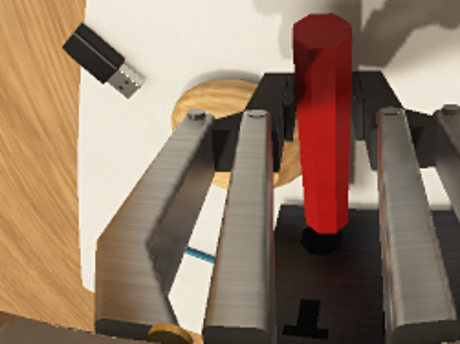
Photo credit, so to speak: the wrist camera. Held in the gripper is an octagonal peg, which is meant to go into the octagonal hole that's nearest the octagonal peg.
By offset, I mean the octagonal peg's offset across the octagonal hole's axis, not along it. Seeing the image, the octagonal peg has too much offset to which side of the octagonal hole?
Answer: The right
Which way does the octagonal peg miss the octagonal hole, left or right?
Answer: right
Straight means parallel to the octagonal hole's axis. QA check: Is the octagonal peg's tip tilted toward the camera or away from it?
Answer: The tip is tilted 3° away from the camera.
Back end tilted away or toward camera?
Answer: toward
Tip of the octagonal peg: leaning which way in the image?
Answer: Left
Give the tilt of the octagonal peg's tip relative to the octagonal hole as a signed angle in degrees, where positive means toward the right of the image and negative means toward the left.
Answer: -4°
